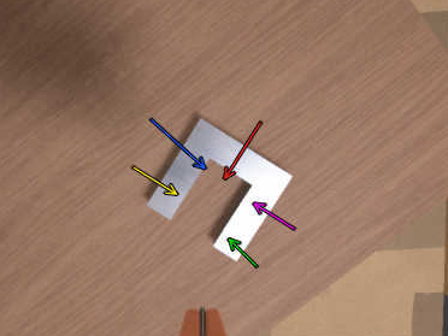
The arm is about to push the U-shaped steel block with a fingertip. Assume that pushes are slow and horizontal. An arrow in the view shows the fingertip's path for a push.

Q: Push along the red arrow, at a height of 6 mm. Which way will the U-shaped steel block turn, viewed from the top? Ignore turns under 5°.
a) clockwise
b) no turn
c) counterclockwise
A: b
